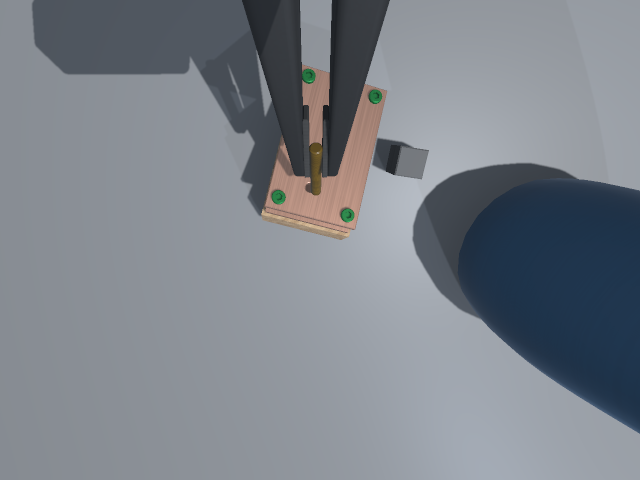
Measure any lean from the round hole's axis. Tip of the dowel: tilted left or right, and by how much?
Right by 7°
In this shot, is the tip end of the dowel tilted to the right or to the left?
It's tilted to the right.
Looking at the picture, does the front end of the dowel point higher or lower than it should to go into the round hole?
lower
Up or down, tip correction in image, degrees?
Up 12°
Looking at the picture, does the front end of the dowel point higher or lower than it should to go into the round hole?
lower
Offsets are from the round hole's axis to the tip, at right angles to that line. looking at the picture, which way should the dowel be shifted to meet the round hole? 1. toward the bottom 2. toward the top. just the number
2
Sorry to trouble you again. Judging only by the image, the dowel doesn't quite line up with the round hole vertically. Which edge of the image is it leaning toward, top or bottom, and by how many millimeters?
Bottom, 7.3 mm
